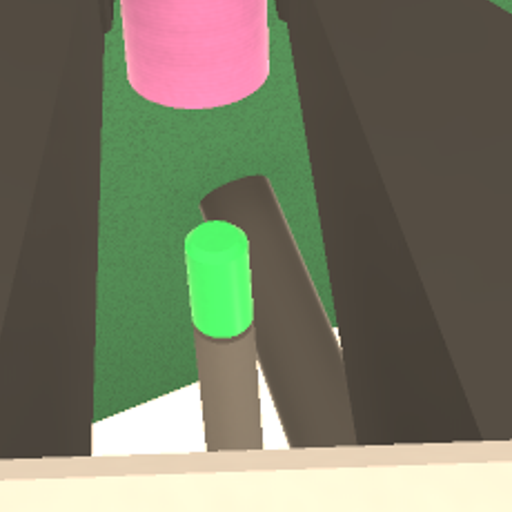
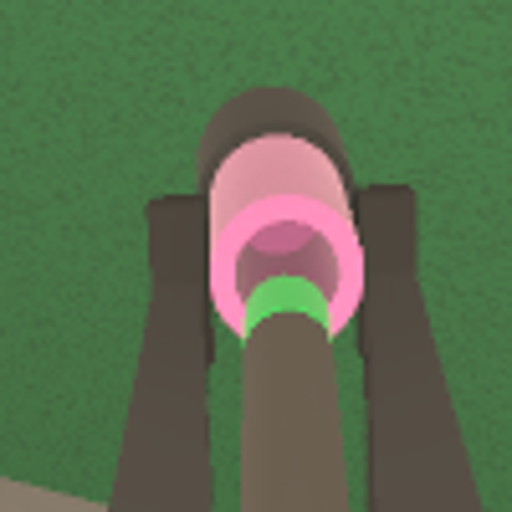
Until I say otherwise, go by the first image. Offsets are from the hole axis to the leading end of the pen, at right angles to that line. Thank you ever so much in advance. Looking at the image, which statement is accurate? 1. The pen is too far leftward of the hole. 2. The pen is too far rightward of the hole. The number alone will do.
2
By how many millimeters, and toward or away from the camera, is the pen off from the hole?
1.7 mm away from the camera.
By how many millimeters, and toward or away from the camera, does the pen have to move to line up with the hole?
1.7 mm toward the camera.
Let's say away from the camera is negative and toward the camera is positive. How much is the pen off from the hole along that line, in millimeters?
-1.7 mm
